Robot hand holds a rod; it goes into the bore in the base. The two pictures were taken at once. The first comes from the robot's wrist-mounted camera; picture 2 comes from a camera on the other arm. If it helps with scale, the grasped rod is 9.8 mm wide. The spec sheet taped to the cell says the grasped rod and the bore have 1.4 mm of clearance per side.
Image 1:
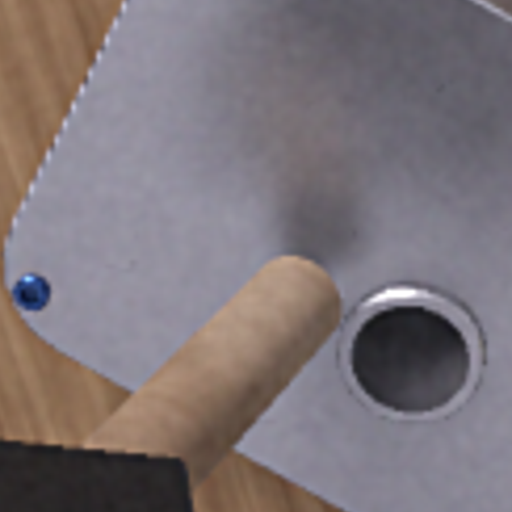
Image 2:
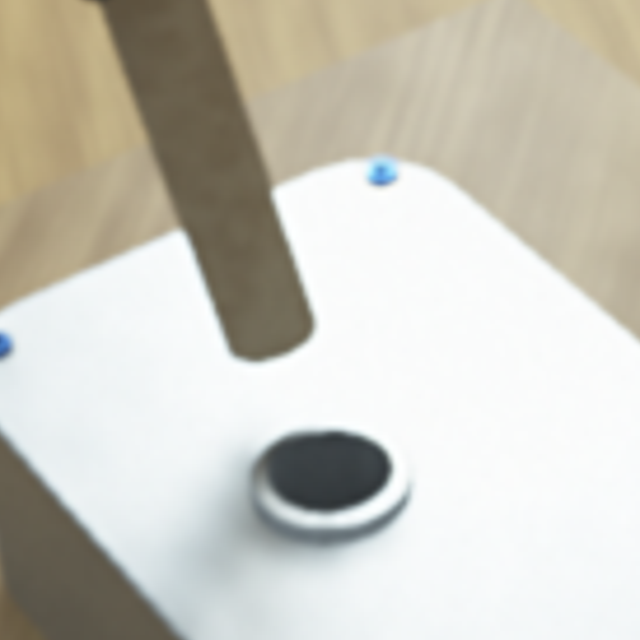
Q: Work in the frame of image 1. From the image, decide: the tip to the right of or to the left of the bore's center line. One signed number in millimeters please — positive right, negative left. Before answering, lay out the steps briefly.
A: Tip at (296, 301), bore at (410, 360)
Gap along the axis ≈ 6.3 mm
Pushed straight in, it lands at (306, 275)
Its miss has a component of 123.5 px left
Scale that way ≈ 9.53 px/mm
Offset = 123.5 / 9.53 = 13.0 mm
Answer: -13.0

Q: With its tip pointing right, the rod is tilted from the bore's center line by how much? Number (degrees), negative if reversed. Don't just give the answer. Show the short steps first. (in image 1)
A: Tip at (296, 301)
30 mm back along its center line: (164, 441)
If it were straight, that would be at (241, 450)
The difference has a component of 76.6 px left
At about 11.4 px/mm, that's 76.6 / 11.4 = 6.7 mm
Its tail end leans asin(6.7 / 30) = 13° that way, so its tip points right
Answer: 13

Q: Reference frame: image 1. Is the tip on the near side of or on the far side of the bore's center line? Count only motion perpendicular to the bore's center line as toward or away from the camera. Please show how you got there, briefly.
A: Image 1: tip at (296, 301), bore at (410, 360)
Image 2: tip at (272, 335), bore at (331, 470)
Let g be the gap along the axis, d the offset away from image 1's camera, and s the offset to the right in image 1
s ≈ -13.0 mm
In image 1 it looks -3.2 mm out along the axis: 0.47 g + 0.88 d + 0.06 s = -3.2
In image 2 it looks 13.8 mm out along the axis: 0.73 g - 0.47 d - 0.49 s = 13.8
Solving: g = 6.3 mm, d = -6.1 mm
Answer: Near side

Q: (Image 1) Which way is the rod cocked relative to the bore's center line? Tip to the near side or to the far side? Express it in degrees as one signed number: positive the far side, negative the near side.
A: -4
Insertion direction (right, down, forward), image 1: [0.32, -0.38, 0.87]
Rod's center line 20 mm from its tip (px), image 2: (213, 168)
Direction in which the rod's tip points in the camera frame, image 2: [0.26, 0.80, 0.55]
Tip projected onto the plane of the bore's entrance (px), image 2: (277, 383)
